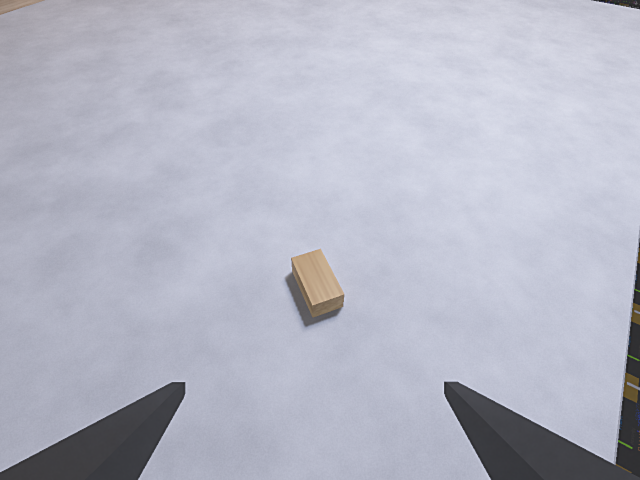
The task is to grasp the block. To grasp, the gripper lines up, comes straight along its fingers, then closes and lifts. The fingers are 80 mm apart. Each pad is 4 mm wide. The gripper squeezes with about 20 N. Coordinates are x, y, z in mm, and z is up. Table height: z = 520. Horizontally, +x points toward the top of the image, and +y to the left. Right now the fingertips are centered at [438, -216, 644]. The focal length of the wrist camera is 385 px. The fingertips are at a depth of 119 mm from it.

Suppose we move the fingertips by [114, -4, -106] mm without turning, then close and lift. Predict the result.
It slips out as the fingers close.
